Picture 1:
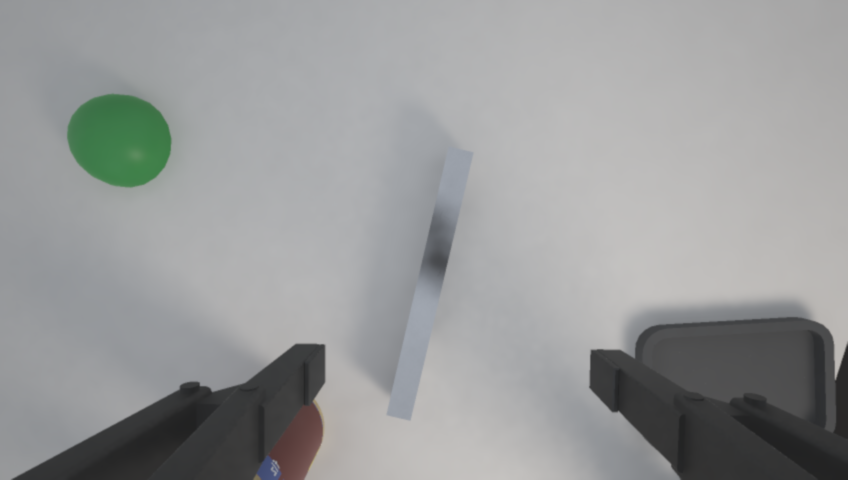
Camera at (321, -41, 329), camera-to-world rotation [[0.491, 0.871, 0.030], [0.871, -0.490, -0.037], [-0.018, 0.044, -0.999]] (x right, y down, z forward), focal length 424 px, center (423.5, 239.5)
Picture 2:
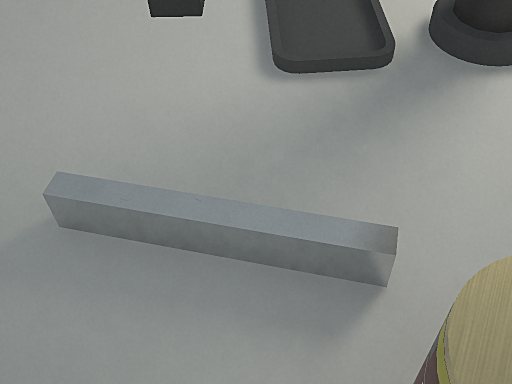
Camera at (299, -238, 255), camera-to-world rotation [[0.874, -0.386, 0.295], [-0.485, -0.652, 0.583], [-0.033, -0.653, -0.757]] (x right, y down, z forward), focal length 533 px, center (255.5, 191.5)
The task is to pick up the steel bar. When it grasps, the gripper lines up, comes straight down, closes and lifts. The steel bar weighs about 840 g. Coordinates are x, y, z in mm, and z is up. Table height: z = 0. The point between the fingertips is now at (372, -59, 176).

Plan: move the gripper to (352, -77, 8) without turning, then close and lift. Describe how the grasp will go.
It's held firmly, and lifts cleanly.

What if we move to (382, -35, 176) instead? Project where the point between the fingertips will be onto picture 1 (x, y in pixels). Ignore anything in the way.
(528, 358)

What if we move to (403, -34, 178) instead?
(559, 410)
